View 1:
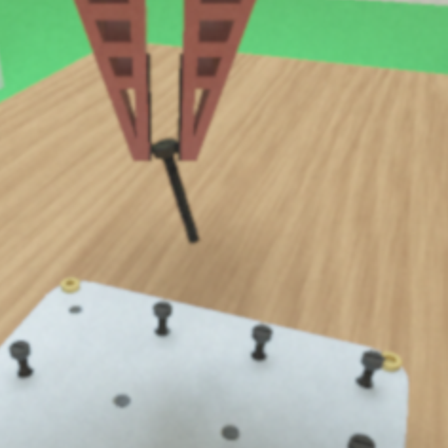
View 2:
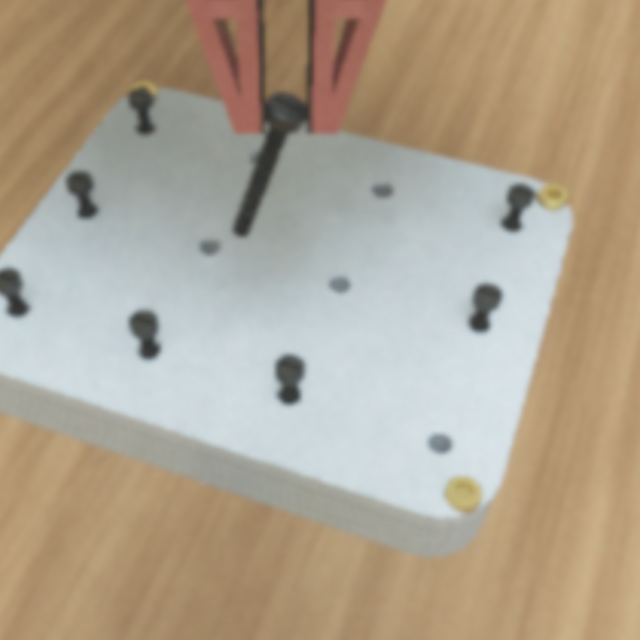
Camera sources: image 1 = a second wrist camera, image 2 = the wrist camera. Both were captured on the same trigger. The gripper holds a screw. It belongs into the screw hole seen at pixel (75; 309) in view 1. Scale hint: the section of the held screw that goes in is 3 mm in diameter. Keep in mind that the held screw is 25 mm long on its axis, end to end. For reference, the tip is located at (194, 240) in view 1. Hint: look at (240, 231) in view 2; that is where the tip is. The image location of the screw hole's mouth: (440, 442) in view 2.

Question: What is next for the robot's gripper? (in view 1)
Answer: Swing the screw's rear end 17° to the right and 2° nearer to the camera, pivoting on its tip. Move the screw 32.9 mm to the left and 20.1 mm further from the camera. Then slide it straight in.
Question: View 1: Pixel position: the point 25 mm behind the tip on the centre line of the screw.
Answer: (163, 143)
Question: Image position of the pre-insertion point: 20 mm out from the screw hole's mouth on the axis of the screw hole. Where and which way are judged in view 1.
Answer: (67, 253)
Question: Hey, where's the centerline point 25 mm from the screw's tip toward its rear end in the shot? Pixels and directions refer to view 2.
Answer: (288, 105)
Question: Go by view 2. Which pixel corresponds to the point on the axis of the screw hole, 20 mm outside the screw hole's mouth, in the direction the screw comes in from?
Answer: (459, 377)
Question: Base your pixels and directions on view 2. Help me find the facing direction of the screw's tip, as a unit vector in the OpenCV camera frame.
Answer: [-0.29, 0.52, 0.80]
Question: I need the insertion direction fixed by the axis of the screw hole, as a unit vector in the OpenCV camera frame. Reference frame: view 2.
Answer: [0.00, 0.55, 0.83]
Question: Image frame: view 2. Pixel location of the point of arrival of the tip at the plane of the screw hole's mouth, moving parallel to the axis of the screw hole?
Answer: (248, 363)
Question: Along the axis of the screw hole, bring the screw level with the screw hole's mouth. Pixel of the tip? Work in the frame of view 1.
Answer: (190, 347)
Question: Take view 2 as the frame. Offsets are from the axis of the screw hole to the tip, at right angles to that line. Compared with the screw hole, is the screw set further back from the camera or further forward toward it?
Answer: Further back
